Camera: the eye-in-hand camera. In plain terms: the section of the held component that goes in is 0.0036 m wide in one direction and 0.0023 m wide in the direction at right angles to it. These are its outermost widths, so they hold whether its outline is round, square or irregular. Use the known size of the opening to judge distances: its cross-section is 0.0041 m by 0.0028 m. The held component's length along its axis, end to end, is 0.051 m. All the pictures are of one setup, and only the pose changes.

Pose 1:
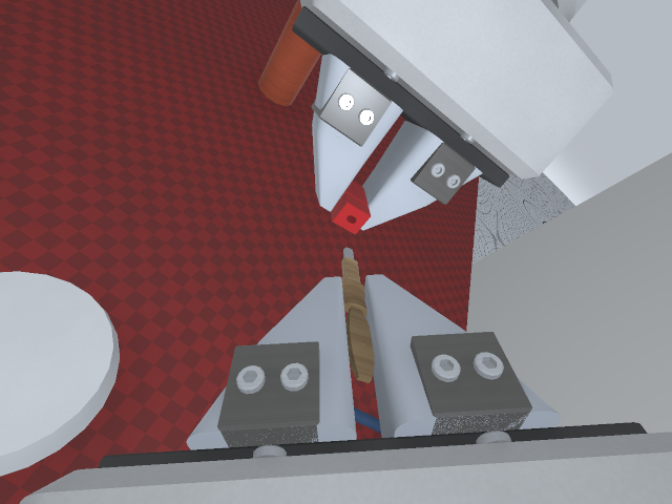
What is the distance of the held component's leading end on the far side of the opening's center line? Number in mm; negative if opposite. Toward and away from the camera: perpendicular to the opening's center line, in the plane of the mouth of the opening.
6

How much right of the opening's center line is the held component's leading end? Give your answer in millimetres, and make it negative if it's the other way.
-3

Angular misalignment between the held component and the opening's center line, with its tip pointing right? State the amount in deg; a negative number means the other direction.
0.1

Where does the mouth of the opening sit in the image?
(351, 219)

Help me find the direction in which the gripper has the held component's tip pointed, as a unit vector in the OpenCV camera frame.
[-0.04, -0.60, 0.80]

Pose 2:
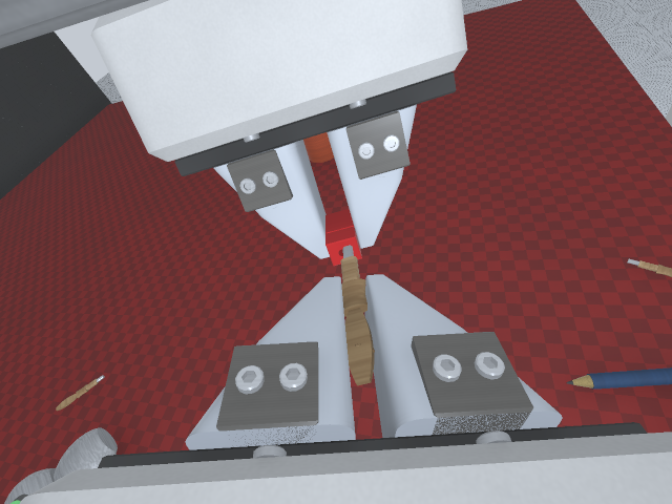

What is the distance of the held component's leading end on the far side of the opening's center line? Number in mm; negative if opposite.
-2

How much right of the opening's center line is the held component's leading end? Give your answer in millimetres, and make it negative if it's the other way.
1

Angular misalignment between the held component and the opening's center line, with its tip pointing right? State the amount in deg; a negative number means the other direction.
-0.5

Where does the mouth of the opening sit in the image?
(344, 252)

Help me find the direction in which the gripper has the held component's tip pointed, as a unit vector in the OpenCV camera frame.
[-0.05, -0.63, 0.77]

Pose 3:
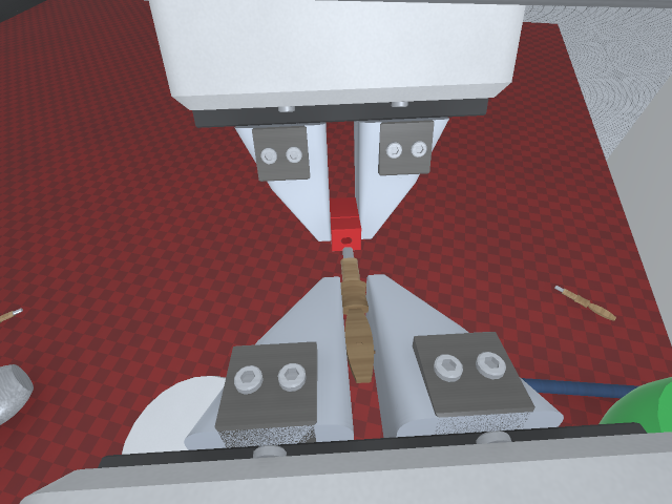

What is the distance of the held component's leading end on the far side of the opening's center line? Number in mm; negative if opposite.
0

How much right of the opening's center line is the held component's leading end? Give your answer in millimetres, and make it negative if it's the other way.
0

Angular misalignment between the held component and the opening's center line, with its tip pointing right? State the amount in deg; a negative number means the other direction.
0.0

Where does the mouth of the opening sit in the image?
(346, 240)

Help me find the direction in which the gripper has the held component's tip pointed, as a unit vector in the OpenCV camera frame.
[-0.05, -0.61, 0.79]

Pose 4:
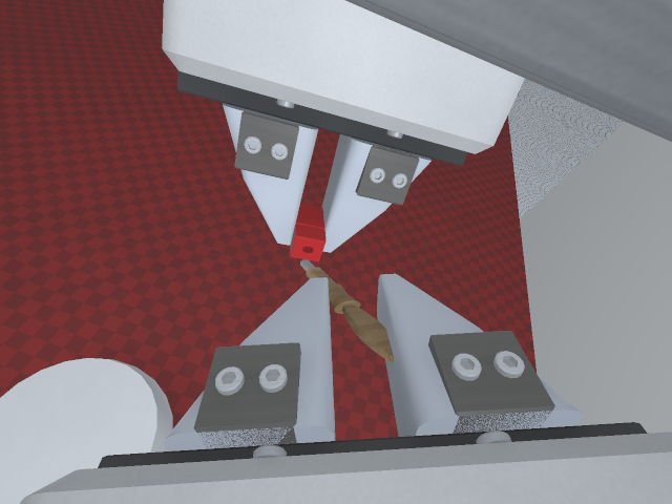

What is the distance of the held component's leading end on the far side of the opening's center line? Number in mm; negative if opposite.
2

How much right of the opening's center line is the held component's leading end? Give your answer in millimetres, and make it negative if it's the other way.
-1

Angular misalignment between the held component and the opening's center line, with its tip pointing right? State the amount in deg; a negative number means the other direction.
-25.3

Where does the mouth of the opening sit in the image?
(308, 249)

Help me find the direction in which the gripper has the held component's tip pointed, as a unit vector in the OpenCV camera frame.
[-0.51, -0.42, 0.75]

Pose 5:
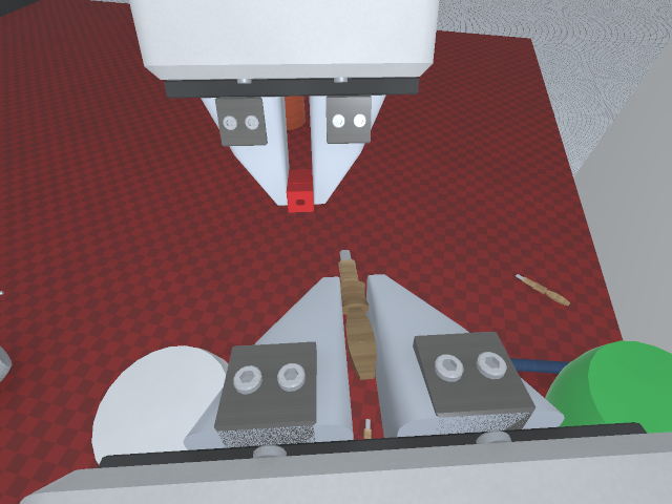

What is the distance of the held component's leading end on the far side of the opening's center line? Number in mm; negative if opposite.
5

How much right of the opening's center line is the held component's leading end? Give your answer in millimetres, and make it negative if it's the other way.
16

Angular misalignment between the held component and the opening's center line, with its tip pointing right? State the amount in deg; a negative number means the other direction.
-1.0

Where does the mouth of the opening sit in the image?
(300, 202)

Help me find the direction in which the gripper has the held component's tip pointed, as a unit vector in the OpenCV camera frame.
[-0.08, -0.57, 0.82]

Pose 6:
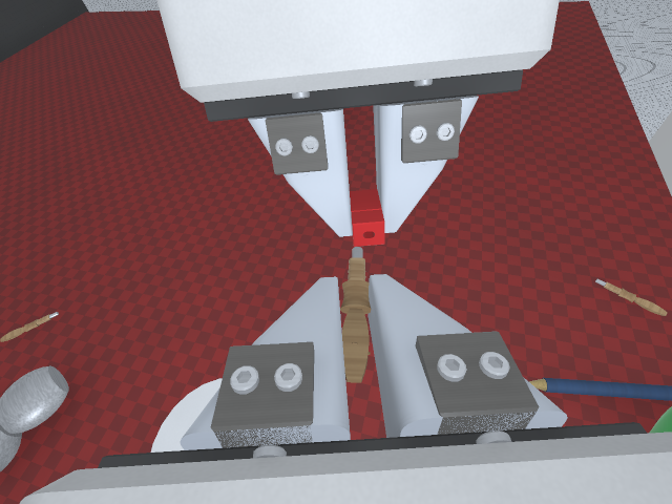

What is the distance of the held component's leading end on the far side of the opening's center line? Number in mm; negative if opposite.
5

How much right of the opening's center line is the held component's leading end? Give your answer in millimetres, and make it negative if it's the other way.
-5

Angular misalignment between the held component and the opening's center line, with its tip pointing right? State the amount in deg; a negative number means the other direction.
4.3

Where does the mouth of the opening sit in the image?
(368, 234)

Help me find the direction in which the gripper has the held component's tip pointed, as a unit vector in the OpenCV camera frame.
[0.07, -0.61, 0.79]

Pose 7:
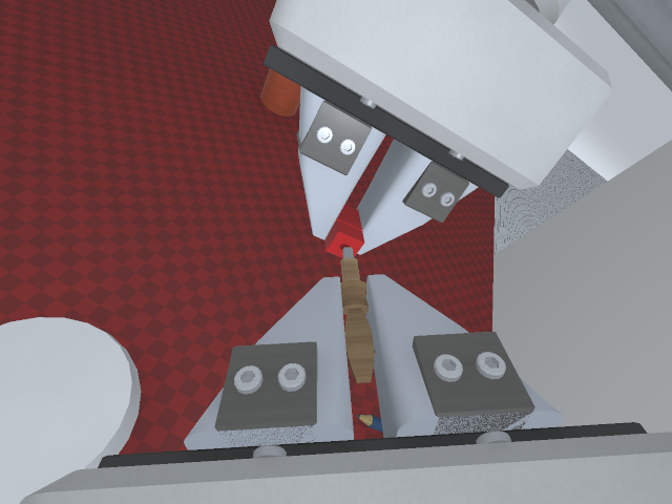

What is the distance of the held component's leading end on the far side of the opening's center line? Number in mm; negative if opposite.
-1

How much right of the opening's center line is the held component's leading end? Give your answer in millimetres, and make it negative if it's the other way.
1

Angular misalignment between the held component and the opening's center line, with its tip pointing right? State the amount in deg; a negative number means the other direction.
0.0

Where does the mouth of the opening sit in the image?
(345, 247)

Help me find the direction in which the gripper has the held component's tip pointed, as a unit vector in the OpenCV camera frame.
[-0.05, -0.61, 0.79]

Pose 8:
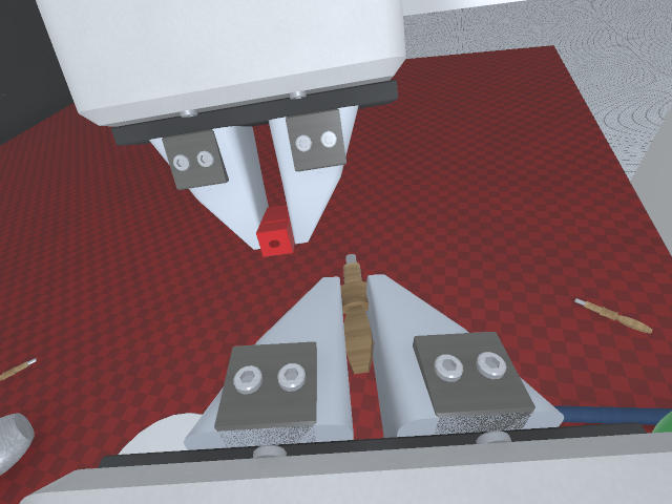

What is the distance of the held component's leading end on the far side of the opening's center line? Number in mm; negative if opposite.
2

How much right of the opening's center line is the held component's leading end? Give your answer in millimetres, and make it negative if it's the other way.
27

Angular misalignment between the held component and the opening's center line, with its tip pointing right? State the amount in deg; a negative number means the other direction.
0.0

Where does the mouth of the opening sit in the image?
(274, 243)

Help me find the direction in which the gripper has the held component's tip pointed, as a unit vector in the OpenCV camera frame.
[-0.01, -0.50, 0.87]
